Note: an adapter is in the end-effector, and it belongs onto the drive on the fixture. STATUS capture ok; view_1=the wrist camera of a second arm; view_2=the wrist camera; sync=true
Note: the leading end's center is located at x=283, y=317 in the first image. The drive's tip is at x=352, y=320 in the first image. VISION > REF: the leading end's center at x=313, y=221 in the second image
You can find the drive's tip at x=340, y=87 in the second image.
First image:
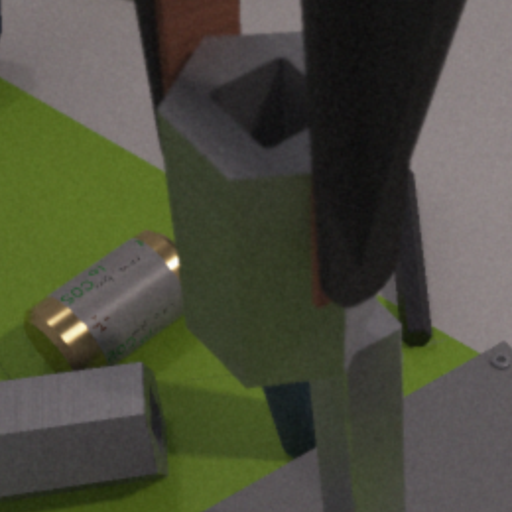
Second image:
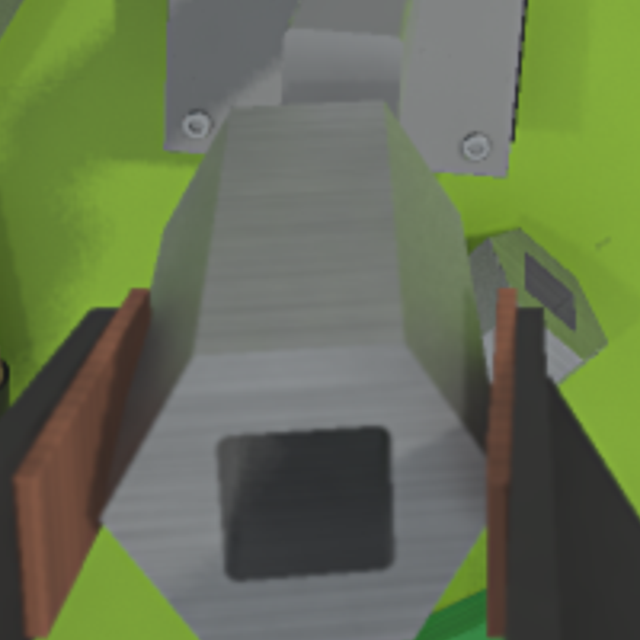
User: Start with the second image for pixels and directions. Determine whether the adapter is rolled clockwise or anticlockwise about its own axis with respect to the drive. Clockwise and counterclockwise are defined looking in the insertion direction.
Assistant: anticlockwise

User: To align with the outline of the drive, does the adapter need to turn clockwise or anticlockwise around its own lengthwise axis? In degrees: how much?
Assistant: clockwise, 5 deg

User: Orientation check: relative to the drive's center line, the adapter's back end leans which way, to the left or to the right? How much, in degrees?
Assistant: right, 6 deg

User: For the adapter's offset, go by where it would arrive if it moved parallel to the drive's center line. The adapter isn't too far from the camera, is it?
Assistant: Yes, it is.

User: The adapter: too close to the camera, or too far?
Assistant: Too far
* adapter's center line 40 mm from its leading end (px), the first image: x=276, y=146
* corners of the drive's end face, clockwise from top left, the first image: x=300, y=314, x=361, y=283, x=403, y=326, x=342, y=359
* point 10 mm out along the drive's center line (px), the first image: x=349, y=280
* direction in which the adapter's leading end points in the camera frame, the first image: [-0.16, 0.54, 0.82]
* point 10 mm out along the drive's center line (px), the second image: x=330, y=122
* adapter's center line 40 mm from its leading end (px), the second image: x=308, y=438
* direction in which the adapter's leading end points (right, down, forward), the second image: [-0.12, -0.30, 0.95]
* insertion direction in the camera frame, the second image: [-0.01, -0.29, 0.96]
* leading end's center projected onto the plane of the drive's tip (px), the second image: x=321, y=191
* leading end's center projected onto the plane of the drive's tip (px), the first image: x=286, y=347

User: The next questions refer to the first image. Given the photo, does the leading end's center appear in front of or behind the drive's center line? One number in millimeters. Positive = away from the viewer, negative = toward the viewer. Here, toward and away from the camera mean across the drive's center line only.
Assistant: -4.9

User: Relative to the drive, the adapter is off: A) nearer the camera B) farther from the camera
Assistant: A
